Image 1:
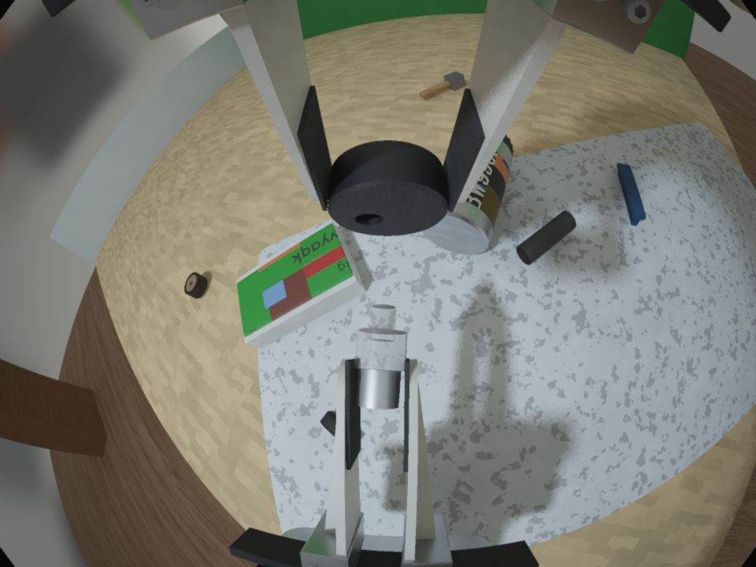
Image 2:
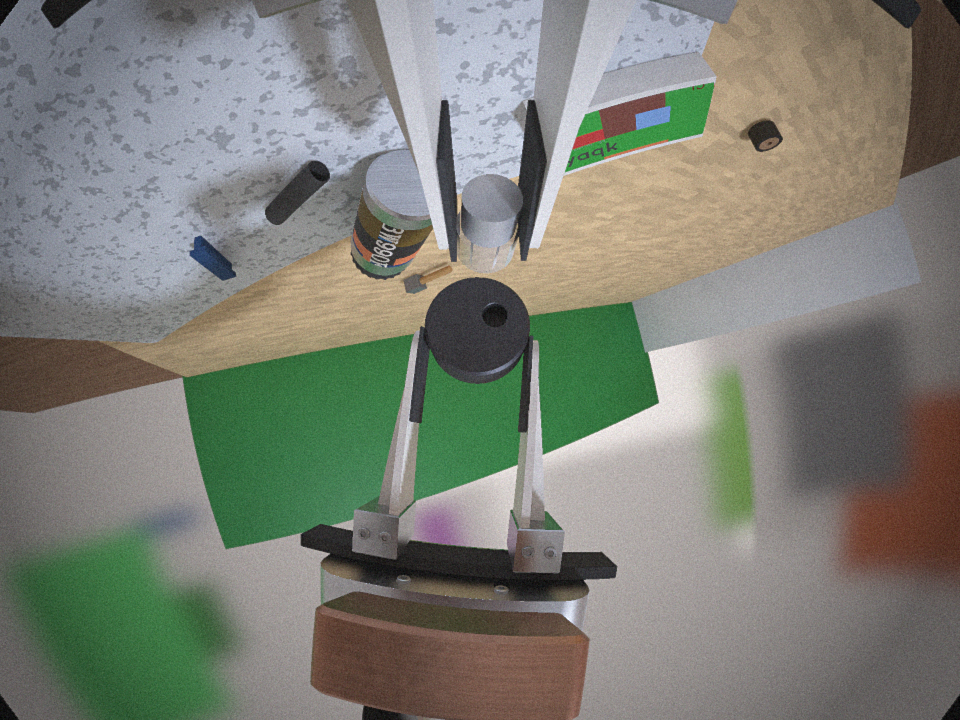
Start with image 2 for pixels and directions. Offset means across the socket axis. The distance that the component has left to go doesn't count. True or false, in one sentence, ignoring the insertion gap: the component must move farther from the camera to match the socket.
False, it must not move farther from the camera.

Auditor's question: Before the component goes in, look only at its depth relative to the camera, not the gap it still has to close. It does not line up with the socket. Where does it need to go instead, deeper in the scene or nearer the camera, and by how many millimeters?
Nearer the camera, 6.4 mm

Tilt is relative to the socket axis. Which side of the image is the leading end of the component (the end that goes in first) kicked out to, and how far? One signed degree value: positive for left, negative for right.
3.9°

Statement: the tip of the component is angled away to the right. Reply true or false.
false

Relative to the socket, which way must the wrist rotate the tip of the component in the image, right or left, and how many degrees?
Right, 3.9 degrees

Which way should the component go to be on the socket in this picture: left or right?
right

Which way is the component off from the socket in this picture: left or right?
left

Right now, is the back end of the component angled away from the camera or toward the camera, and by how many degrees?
Toward the camera, 4.2 degrees

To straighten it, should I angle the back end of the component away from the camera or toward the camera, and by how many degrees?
Away from the camera, 4.2 degrees

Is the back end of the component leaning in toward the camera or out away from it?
toward
